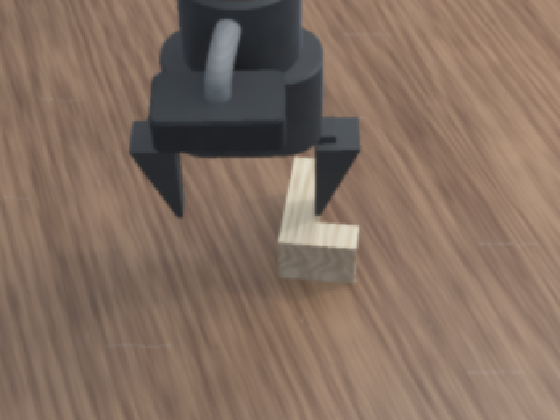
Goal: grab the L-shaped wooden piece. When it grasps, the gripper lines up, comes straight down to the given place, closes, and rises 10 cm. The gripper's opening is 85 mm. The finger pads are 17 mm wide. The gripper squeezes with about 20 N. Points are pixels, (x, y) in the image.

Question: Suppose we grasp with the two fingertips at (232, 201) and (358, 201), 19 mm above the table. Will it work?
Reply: Yes.
